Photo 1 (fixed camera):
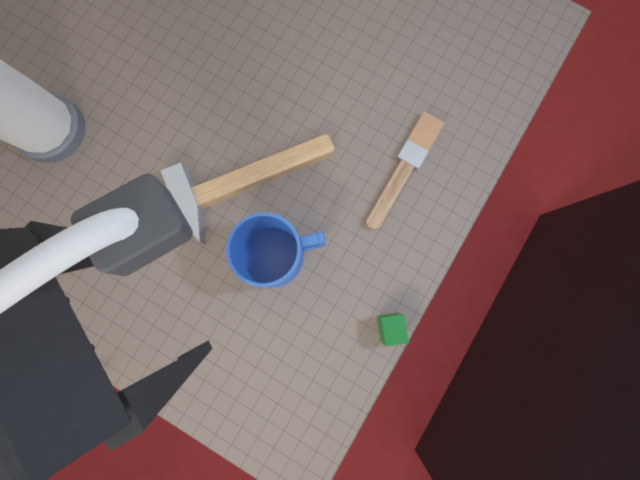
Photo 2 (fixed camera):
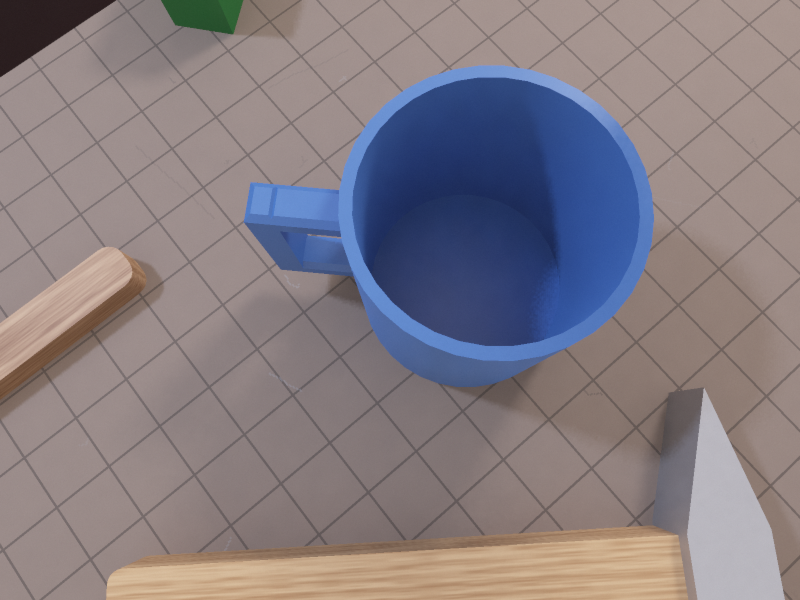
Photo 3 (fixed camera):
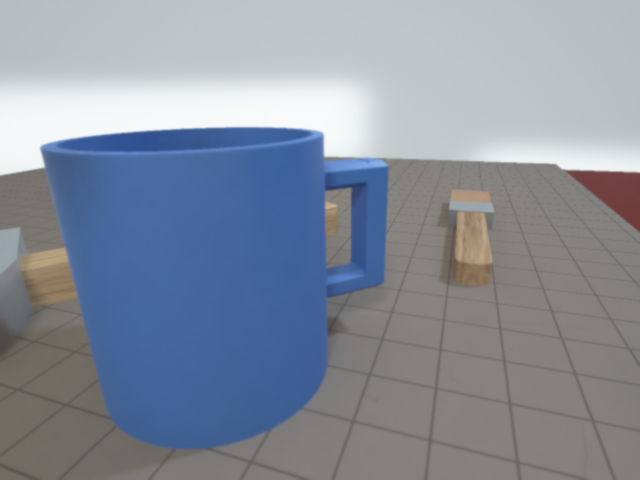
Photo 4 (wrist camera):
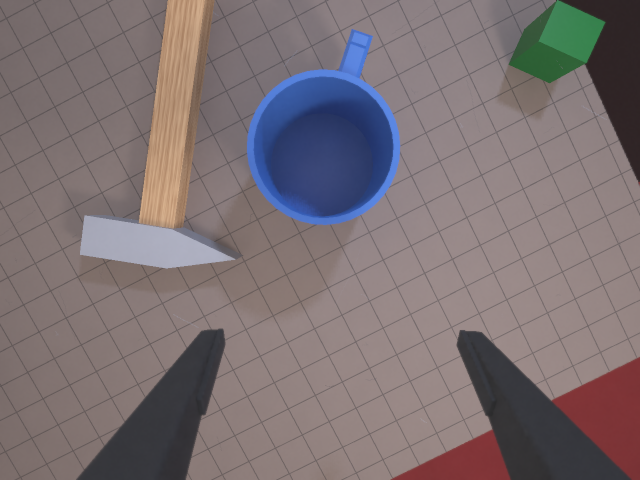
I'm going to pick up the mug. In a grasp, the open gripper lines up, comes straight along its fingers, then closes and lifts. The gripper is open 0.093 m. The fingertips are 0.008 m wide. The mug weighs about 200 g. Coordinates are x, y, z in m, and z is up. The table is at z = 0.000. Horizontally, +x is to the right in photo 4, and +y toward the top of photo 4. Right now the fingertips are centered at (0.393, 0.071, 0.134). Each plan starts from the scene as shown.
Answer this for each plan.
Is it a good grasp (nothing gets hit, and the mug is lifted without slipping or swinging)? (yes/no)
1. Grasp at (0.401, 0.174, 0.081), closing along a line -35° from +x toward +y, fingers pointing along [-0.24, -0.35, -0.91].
no
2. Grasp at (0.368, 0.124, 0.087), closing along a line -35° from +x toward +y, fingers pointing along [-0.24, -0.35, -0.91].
no
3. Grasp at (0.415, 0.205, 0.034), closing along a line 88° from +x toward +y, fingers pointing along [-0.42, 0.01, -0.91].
no
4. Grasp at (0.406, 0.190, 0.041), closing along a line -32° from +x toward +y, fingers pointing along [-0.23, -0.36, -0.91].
yes
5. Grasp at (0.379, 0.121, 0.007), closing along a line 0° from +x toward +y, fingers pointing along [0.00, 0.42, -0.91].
no
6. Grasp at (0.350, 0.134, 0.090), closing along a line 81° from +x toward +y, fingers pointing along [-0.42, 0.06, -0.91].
no
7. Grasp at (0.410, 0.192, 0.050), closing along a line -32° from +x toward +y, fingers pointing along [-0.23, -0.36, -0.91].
yes
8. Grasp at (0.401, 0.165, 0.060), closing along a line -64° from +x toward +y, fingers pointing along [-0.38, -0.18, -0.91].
yes
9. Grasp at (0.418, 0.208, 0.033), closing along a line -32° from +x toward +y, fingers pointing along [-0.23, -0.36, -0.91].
yes
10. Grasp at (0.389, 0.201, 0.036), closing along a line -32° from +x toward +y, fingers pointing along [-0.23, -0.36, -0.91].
yes
